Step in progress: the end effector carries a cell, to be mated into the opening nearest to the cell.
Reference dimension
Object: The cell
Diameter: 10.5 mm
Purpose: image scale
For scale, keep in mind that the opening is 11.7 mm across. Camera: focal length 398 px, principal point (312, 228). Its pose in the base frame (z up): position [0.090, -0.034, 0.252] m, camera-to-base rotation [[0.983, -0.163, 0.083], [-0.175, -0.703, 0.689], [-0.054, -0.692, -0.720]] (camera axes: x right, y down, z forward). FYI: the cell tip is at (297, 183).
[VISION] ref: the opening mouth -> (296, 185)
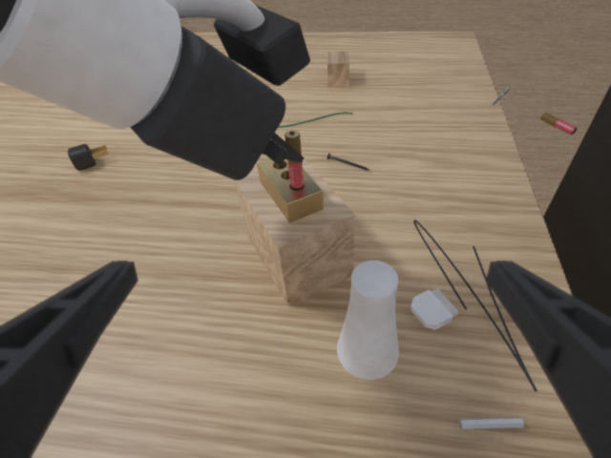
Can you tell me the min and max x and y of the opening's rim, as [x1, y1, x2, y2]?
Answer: [289, 180, 304, 190]
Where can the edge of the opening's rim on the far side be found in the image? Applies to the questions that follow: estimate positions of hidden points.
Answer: (296, 180)
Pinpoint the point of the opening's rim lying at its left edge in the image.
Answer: (289, 186)
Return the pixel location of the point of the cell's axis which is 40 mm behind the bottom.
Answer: (292, 138)
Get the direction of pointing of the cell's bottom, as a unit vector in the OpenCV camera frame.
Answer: [0.05, 0.69, 0.72]
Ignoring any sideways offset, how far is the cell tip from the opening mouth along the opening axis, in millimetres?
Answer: 1.5 mm
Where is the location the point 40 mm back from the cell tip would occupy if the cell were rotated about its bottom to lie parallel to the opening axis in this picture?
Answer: (292, 138)
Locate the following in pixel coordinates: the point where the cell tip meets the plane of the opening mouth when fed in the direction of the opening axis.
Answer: (297, 185)
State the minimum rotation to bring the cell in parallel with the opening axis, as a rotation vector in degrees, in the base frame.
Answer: [0, 0, 0]
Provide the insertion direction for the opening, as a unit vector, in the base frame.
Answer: [0.00, 0.00, -1.00]
